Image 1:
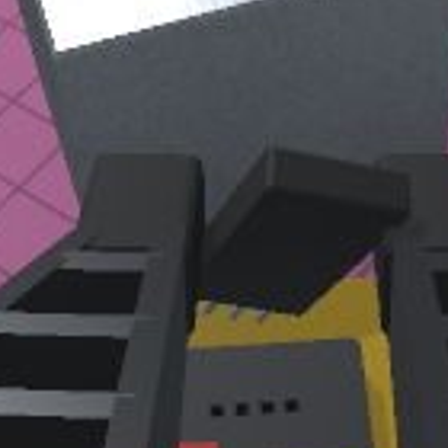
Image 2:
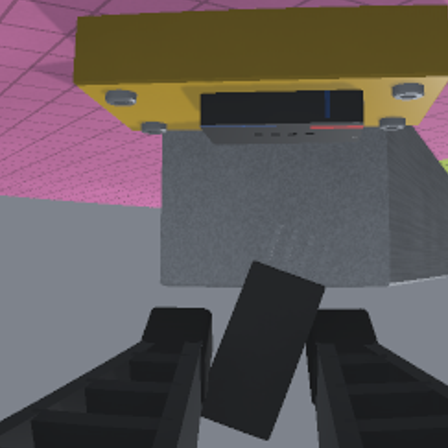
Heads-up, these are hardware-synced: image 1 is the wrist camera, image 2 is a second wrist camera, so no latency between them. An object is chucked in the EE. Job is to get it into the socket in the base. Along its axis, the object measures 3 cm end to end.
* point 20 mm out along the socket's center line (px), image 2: [284, 270]

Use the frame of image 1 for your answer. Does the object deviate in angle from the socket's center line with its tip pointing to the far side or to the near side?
far side

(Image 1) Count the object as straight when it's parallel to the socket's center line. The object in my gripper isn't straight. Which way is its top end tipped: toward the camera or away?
Toward the camera.
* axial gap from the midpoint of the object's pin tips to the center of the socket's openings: 14.5 mm
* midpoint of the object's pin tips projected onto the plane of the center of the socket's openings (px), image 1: [225, 387]
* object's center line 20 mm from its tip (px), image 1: [292, 233]
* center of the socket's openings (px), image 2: [283, 134]
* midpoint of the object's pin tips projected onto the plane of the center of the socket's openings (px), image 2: [303, 137]
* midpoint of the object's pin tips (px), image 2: [304, 233]
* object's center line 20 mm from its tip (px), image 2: [256, 360]

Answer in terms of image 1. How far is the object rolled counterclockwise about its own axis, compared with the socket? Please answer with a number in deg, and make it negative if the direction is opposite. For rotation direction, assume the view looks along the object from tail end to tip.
-4

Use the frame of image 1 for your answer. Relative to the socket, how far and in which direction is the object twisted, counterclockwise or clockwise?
It's twisted 4° clockwise.
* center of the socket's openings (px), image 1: [254, 408]
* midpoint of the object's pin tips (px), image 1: [218, 313]

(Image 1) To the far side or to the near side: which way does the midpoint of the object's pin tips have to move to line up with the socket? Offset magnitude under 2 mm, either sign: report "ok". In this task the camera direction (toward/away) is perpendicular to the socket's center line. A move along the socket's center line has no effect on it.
near side

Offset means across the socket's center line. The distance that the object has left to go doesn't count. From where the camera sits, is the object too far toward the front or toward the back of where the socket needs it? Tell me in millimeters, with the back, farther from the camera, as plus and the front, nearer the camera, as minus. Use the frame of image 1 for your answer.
+2.7 mm
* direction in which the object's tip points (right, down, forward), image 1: [-0.34, 0.53, 0.78]
